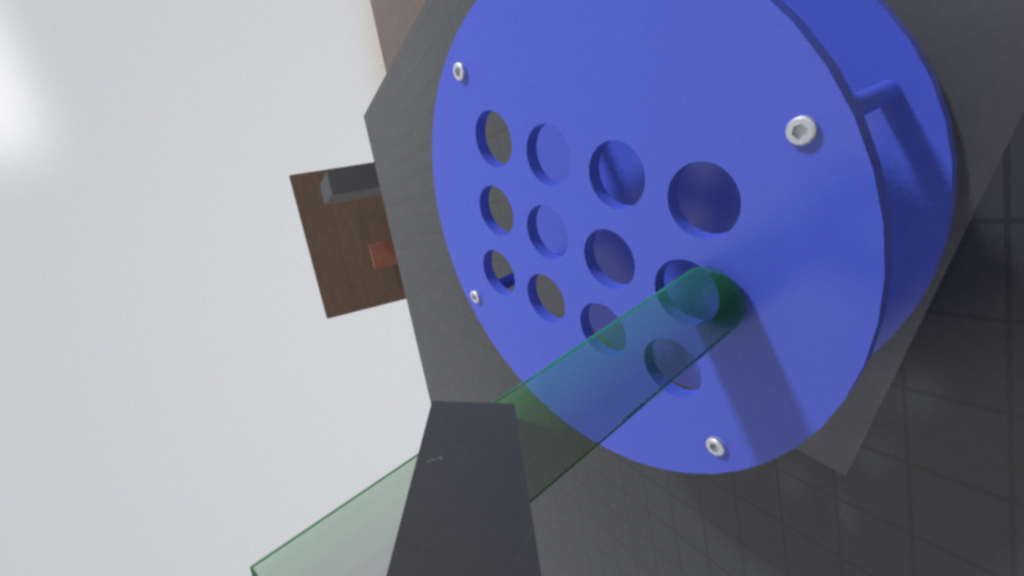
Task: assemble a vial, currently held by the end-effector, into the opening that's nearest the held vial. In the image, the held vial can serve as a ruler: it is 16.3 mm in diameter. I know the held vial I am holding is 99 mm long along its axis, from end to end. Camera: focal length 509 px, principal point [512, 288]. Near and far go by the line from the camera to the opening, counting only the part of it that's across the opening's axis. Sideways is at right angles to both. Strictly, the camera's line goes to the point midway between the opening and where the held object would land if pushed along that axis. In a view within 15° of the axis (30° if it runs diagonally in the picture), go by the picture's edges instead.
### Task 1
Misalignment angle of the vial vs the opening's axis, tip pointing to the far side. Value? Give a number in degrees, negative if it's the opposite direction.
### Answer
-3
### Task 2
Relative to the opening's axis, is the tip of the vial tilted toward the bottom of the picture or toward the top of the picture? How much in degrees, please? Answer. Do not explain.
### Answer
up, 1 degree
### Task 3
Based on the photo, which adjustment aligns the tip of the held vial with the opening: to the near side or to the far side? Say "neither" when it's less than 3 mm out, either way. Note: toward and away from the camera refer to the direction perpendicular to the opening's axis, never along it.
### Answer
far side
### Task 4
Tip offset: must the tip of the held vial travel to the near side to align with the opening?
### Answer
no
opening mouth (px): [685, 292]
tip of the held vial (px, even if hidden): [713, 297]
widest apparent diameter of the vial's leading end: 67 px
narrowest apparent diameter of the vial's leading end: 50 px
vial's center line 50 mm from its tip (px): [558, 414]
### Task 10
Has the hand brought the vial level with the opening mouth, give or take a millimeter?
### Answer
yes
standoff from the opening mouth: 0.5 mm
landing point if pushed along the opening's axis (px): [714, 297]
